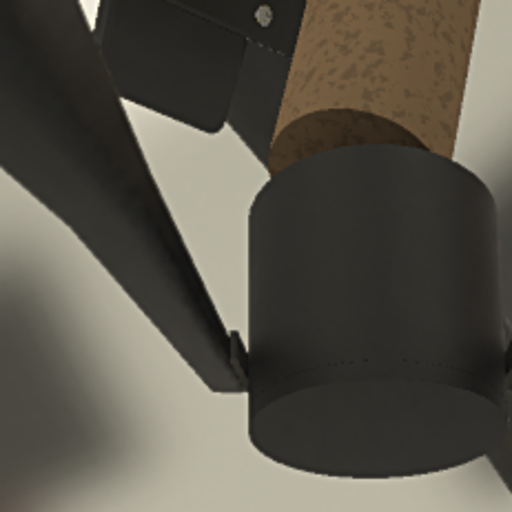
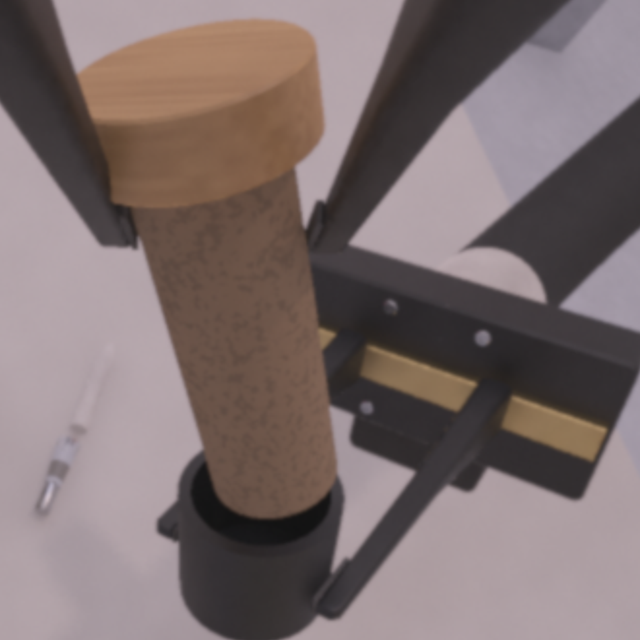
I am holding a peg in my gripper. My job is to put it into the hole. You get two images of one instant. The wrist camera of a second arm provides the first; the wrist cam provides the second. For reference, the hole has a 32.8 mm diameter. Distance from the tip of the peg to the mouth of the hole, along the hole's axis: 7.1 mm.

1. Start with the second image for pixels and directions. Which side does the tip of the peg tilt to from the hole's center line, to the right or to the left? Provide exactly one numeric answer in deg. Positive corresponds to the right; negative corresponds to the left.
13

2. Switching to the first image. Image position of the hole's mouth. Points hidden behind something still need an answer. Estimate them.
(373, 230)

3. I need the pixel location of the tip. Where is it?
(356, 184)

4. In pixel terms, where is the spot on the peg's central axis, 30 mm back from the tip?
(388, 37)

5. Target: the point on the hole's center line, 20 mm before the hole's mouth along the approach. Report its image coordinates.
(370, 117)

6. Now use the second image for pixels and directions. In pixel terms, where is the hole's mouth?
(261, 491)

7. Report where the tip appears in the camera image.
(275, 470)

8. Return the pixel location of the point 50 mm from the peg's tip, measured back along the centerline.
(232, 279)

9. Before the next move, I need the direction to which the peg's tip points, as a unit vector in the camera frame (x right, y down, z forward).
[0.19, 0.71, 0.68]

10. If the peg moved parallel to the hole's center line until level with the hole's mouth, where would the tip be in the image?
(272, 492)

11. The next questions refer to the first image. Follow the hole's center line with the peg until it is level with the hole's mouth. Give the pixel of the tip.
(357, 226)
